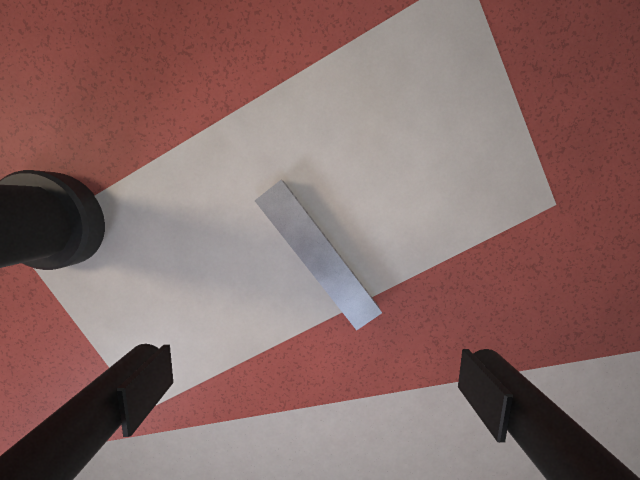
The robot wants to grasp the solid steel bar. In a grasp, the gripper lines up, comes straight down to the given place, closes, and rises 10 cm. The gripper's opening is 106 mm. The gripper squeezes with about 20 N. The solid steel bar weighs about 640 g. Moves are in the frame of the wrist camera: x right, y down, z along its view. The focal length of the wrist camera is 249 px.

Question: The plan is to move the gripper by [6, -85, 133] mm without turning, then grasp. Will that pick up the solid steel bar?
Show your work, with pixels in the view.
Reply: Open fingertips: [266, 196] and [383, 198]
Their height above the table: 11 mm
Way in: a finger hits the solid steel bar at [263, 193].
Answer: No.
